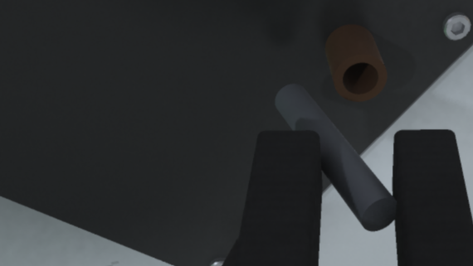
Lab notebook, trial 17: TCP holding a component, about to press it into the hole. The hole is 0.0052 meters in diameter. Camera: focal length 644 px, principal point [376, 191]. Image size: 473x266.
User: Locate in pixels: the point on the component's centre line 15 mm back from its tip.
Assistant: [335, 156]
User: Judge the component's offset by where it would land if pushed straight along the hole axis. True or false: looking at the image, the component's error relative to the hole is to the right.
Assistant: False
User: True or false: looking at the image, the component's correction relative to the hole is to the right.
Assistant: True
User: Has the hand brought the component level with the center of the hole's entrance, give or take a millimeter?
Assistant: Yes
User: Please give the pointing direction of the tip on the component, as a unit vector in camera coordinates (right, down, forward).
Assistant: [-0.46, -0.58, 0.67]
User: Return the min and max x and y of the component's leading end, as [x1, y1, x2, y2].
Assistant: [274, 83, 306, 113]
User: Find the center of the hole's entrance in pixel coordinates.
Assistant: [360, 78]
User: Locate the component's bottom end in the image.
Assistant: [291, 99]
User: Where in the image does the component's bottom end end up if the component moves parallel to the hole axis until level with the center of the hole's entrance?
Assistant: [290, 95]
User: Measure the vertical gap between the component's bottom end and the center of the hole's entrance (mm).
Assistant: 0.8
